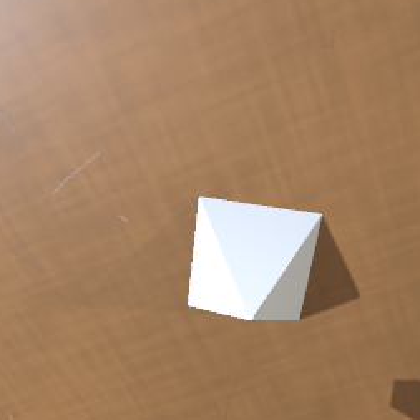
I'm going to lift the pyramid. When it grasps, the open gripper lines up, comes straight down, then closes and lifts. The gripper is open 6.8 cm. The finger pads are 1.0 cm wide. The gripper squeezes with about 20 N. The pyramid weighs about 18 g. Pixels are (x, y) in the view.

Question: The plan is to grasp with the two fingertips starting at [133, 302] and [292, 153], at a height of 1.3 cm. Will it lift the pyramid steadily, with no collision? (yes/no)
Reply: no
